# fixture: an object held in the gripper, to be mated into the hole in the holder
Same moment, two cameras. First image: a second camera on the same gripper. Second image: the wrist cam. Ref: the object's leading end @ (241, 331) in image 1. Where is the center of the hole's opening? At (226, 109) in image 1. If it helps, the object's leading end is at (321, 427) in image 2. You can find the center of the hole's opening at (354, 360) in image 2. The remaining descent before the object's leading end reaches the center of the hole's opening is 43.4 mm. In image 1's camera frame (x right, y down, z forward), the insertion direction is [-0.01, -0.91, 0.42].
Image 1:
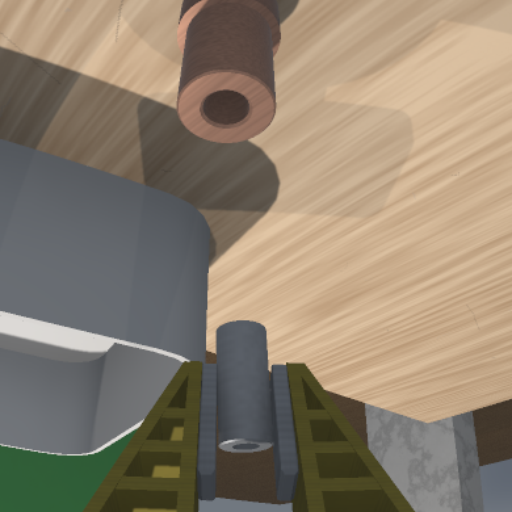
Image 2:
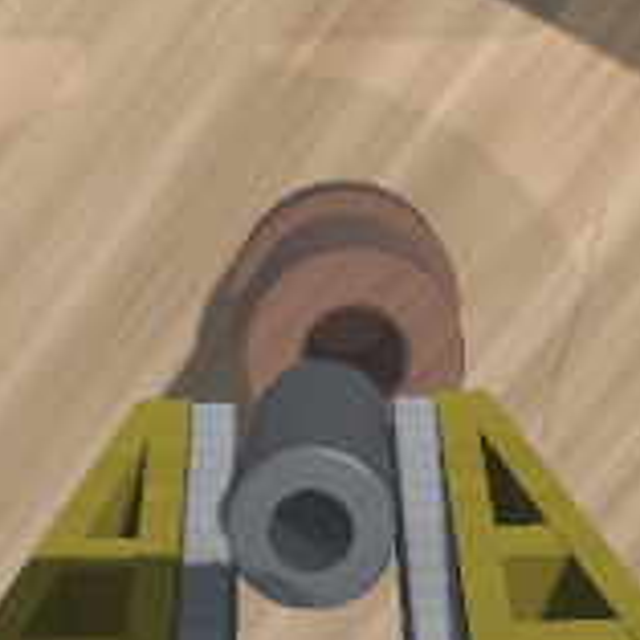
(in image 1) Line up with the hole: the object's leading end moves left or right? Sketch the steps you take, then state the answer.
Leading end at (241, 331), hole at (226, 109)
Gap along the axis ≈ 43.4 mm
Pushed straight in, it lands at (241, 132)
Its miss has a component of 15.8 px right
Scale that way ≈ 5.23 px/mm
Offset = 15.8 / 5.23 = 3.0 mm
Answer: Left
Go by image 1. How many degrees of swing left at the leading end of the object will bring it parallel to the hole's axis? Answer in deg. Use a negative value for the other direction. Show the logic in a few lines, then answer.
Leading end at (241, 331)
10 mm back along its center line: (243, 394)
If it were straight, that would be at (240, 394)
The difference has a component of 2.8 px right
At about 6.92 px/mm, that's 2.8 / 6.92 = 0.4 mm
Its rear end leans asin(0.4 / 10) = 2° that way, so its leading end points left
Answer: -2
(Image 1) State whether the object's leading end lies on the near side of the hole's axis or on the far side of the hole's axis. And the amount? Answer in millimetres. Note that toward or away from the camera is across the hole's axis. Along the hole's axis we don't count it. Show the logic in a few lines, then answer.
Image 1: leading end at (241, 331), hole at (226, 109)
Image 2: leading end at (321, 427), hole at (354, 360)
Let g be the gap along the axis, d the offset away from image 1's camera, and s the offset to the right in image 1
s ≈ 3.0 mm
In image 1 it looks 32.7 mm out along the axis: 0.65 g + 0.76 d - 0.02 s = 32.7
In image 2 it looks 3.4 mm out along the axis: 0.22 g - 0.97 d - 0.11 s = 3.4
Solving: g = 43.4 mm, d = 6.0 mm
Answer: 6.0 mm to the far side
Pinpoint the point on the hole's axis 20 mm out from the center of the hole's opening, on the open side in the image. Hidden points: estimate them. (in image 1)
(223, 188)
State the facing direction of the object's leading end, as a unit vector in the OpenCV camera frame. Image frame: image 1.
[-0.05, -0.91, 0.42]
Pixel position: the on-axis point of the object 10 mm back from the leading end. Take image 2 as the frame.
(316, 479)
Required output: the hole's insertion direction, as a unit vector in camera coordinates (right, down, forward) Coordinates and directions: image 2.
[-0.02, -0.20, 0.98]
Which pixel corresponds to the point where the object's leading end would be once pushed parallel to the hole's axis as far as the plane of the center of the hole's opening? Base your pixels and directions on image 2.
(314, 292)
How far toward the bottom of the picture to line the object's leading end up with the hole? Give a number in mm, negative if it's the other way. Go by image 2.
5.8
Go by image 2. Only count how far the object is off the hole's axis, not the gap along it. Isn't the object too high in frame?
Yes
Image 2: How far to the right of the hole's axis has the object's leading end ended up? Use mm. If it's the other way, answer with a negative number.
-3.3
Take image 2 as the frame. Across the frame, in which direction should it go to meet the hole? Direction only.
right
